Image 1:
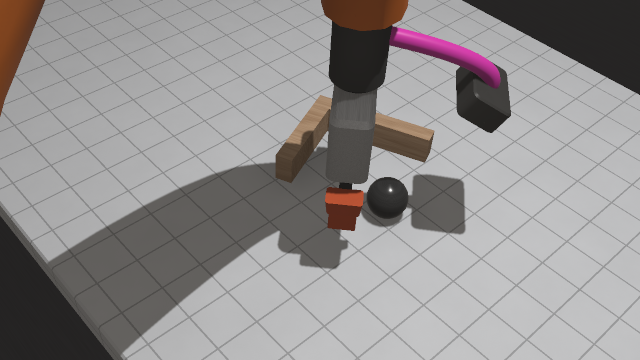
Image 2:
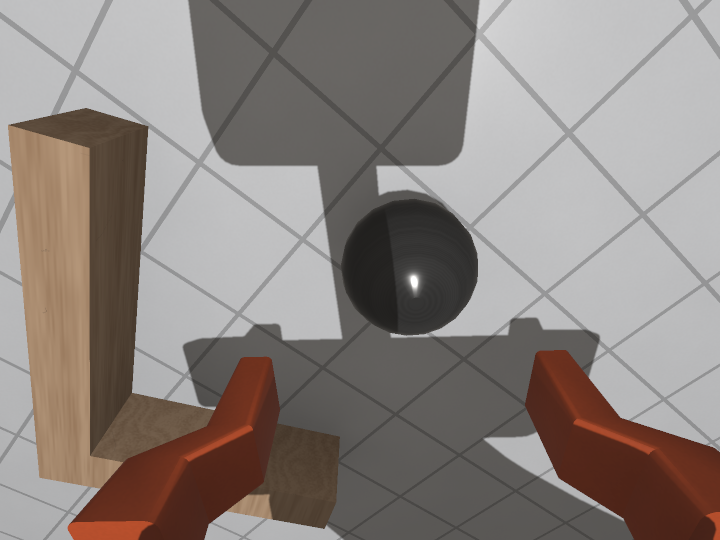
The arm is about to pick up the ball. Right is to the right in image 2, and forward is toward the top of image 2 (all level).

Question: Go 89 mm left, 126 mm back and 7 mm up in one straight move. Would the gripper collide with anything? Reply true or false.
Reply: true
